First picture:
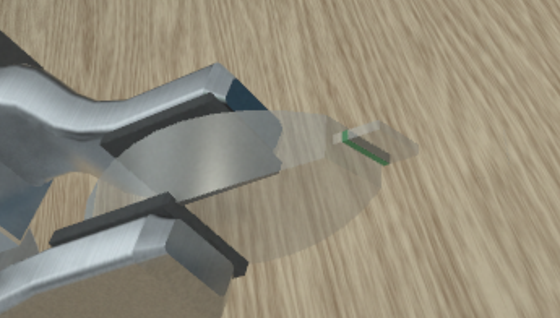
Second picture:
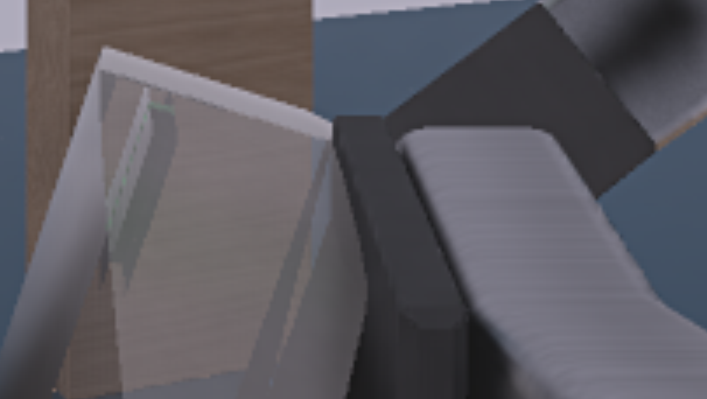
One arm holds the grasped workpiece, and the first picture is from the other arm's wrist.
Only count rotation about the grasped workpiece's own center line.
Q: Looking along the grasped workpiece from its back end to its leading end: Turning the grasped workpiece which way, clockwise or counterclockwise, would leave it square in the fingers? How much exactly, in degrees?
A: 18° counterclockwise

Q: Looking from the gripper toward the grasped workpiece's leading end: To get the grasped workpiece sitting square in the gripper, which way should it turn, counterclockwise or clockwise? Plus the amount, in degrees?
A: 18° counterclockwise

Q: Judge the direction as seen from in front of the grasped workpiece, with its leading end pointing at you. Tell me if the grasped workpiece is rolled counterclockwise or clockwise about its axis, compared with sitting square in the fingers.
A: counterclockwise

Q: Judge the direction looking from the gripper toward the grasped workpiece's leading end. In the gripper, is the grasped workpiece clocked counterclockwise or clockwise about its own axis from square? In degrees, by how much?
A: 18° clockwise
